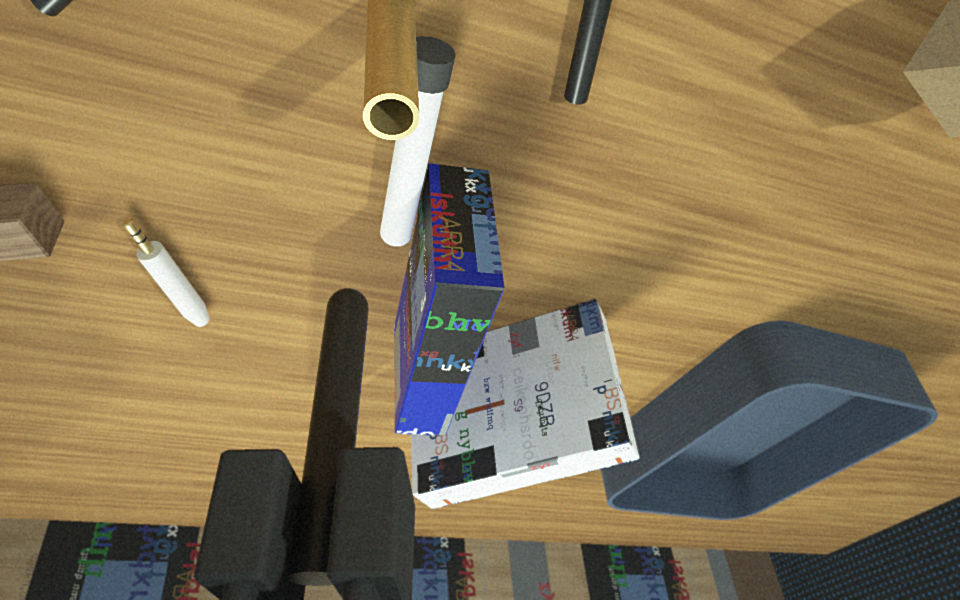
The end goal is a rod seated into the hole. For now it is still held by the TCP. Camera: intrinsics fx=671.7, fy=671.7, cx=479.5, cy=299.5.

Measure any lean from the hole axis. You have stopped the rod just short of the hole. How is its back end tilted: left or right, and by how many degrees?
Left, 3°
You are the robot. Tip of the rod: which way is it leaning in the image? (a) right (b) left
a
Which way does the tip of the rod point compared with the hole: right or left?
Right
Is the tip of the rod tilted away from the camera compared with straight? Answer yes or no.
no
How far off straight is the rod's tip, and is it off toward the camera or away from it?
2°, toward the camera
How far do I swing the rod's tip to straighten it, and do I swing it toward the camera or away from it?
2°, away from the camera
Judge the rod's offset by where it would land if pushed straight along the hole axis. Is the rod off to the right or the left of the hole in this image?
The left
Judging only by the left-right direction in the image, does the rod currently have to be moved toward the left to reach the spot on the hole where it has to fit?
No
